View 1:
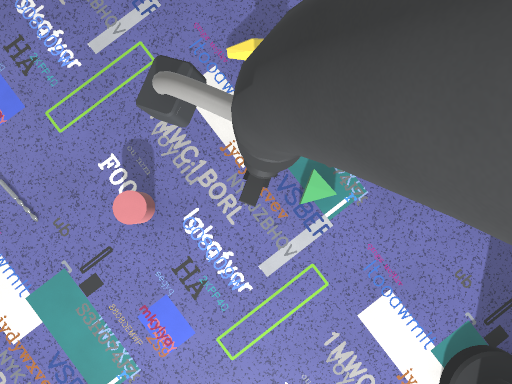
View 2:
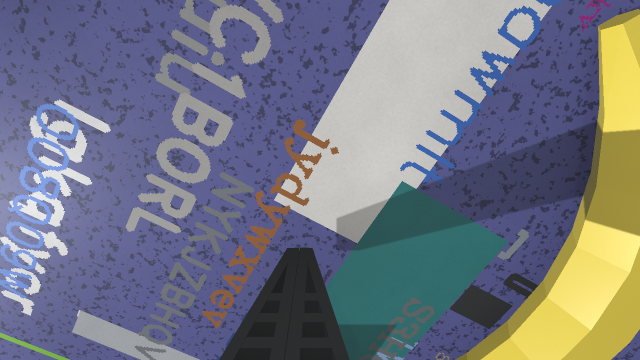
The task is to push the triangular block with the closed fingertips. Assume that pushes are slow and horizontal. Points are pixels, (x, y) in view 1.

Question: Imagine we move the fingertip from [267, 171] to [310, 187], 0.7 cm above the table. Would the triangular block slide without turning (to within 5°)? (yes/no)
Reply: yes
